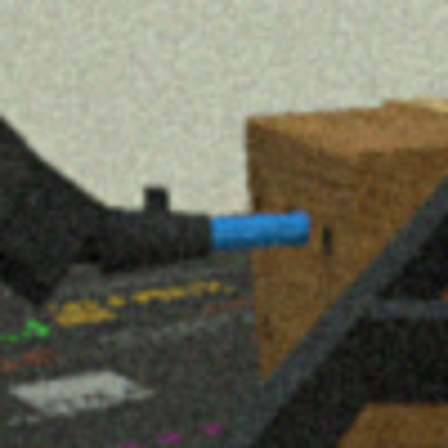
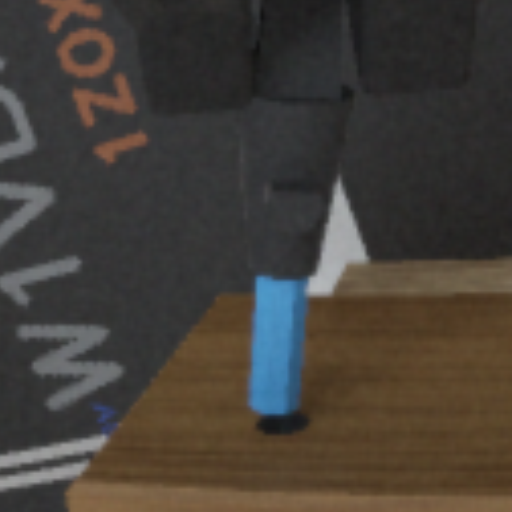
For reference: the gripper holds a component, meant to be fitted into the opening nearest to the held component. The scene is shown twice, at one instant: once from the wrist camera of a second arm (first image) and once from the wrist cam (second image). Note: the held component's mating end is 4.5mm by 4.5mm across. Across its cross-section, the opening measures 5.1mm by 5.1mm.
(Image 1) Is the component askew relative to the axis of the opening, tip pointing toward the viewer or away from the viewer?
Toward

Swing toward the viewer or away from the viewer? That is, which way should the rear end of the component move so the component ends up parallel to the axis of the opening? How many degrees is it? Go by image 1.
Toward, 8°

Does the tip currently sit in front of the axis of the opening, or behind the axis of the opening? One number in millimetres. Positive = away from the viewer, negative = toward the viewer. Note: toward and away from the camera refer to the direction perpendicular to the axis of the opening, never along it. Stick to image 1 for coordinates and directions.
-0.5

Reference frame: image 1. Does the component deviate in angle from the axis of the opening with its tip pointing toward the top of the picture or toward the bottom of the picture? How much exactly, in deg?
Down, 2°

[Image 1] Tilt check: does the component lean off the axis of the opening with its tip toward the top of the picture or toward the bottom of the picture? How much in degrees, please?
Down, 2°
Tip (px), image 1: [307, 229]
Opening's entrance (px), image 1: [327, 240]
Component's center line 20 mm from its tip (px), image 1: [171, 237]
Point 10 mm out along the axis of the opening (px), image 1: [261, 246]
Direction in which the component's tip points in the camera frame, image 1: [0.97, -0.05, 0.23]
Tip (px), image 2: [273, 404]
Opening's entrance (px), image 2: [283, 423]
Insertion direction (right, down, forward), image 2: [0.08, 0.99, 0.09]
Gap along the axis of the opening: 3.0 mm
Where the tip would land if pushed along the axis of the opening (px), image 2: [276, 432]
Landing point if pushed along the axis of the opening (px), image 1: [326, 227]
